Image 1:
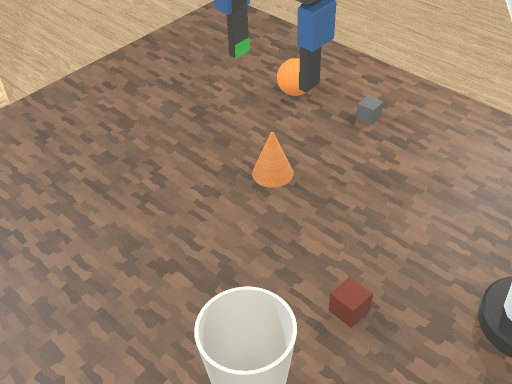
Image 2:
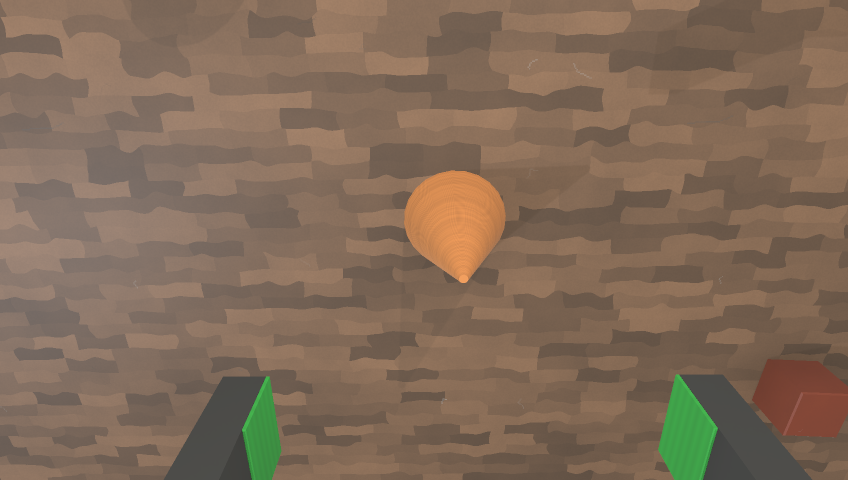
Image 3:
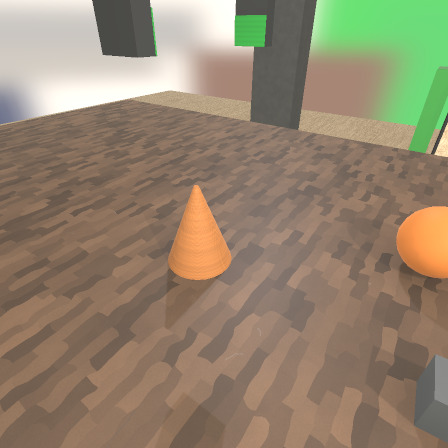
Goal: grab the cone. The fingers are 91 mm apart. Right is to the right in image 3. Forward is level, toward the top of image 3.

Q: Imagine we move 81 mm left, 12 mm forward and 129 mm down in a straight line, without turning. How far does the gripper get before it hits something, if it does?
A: All the way
